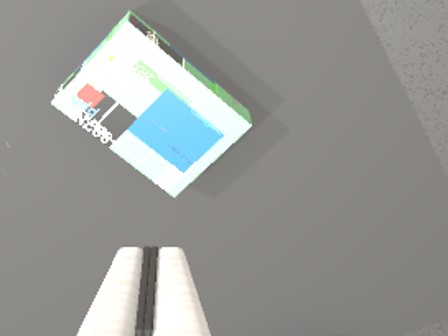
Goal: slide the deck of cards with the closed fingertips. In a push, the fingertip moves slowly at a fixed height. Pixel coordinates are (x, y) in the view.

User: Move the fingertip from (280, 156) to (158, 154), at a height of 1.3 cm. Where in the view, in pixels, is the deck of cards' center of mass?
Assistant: (153, 107)

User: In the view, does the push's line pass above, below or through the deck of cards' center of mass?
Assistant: Below it

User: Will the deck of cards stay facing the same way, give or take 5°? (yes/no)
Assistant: no
